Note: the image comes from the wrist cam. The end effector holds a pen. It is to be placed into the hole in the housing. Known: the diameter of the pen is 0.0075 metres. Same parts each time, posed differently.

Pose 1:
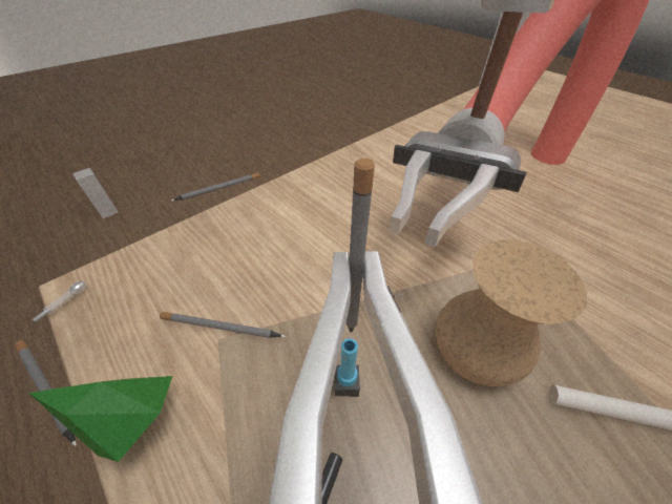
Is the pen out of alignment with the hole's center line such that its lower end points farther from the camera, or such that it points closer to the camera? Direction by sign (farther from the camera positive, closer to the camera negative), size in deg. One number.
0
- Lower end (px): (350, 333)
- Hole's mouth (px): (349, 345)
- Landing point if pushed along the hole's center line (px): (349, 345)
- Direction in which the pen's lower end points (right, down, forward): [-0.01, 0.68, 0.73]
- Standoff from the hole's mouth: 16.7 mm

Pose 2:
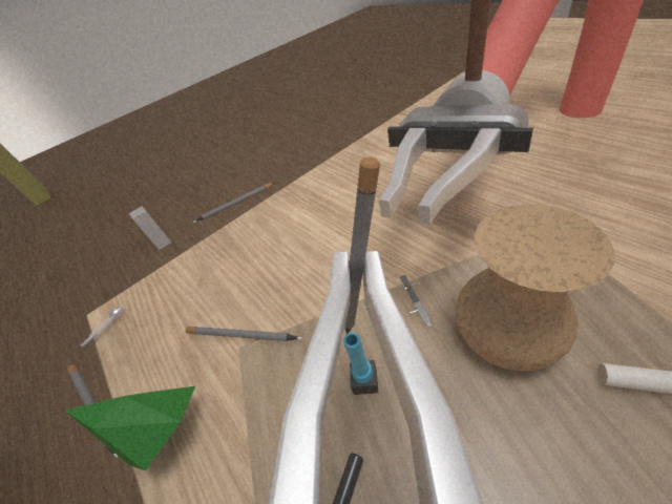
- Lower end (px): (347, 334)
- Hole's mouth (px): (351, 339)
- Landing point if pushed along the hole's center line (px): (348, 339)
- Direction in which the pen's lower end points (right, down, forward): [-0.04, 0.69, 0.72]
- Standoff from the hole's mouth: 6.1 mm

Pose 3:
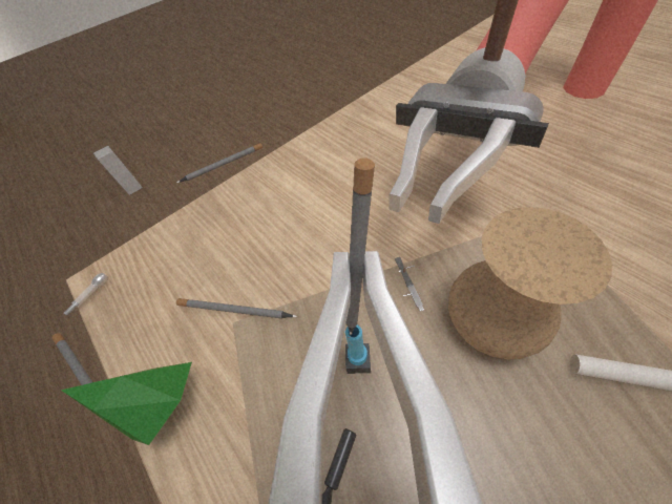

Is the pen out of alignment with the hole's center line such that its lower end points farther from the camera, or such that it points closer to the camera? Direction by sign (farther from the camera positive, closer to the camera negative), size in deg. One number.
-7
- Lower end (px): (350, 333)
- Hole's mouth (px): (353, 331)
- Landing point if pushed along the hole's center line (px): (351, 338)
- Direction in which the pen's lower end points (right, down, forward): [-0.01, 0.68, 0.73]
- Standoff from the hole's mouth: 8.2 mm

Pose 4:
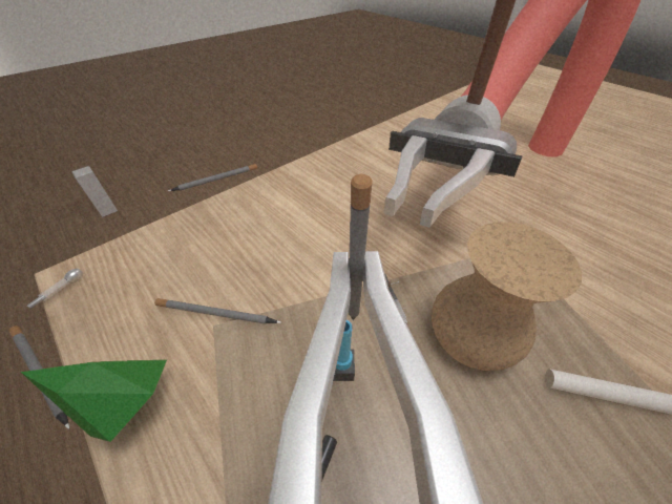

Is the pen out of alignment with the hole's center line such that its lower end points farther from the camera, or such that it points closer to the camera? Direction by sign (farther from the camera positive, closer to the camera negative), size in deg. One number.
9
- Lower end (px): (352, 320)
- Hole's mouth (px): (343, 326)
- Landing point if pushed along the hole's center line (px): (352, 325)
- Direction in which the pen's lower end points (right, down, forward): [0.02, 0.56, 0.83]
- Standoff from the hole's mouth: 6.9 mm

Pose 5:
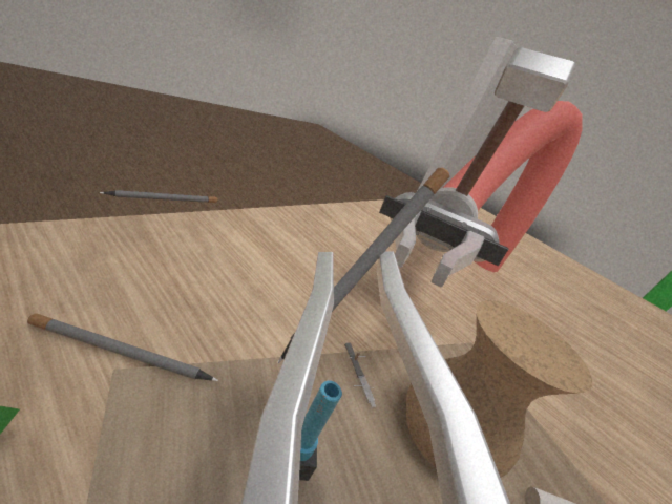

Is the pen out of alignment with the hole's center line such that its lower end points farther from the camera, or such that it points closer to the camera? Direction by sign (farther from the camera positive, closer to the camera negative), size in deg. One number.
-28
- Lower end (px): (277, 363)
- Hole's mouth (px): (331, 390)
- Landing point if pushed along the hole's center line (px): (277, 365)
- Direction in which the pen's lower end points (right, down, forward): [-0.65, 0.76, 0.04]
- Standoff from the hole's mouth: 1.7 mm

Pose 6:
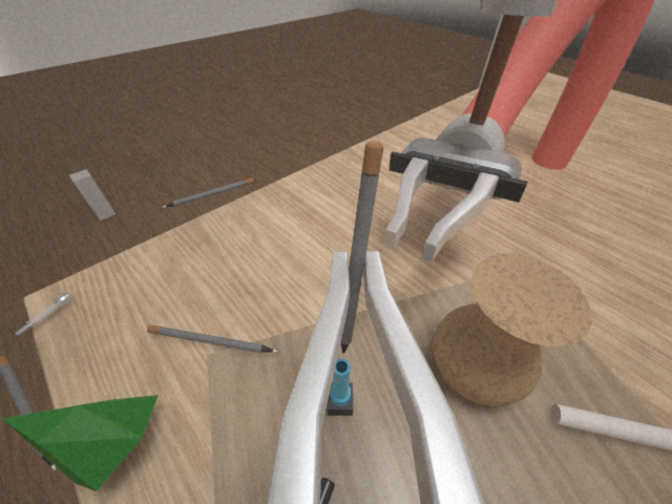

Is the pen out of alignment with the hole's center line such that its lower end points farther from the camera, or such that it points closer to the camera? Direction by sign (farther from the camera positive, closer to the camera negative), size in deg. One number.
-15
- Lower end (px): (343, 355)
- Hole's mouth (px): (341, 366)
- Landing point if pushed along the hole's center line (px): (342, 368)
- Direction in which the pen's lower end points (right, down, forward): [-0.09, 0.84, 0.53]
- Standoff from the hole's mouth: 19.5 mm
